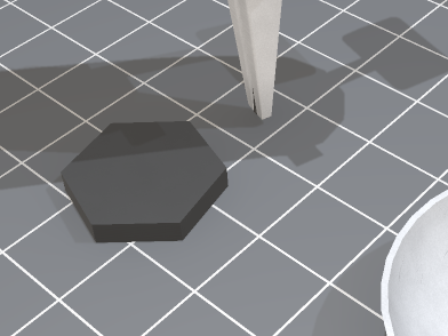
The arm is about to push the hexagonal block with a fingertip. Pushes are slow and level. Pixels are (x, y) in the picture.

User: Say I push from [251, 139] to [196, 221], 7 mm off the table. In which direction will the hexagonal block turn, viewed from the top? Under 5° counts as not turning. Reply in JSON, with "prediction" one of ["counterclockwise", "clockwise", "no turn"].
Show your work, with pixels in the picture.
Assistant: In the picture, it goes mostly down.
The center of mass is at [145, 179].
The push's line passes right of the center of mass.
Pushing down, right of the center of mass, turns it clockwise.
Answer: {"prediction": "clockwise"}
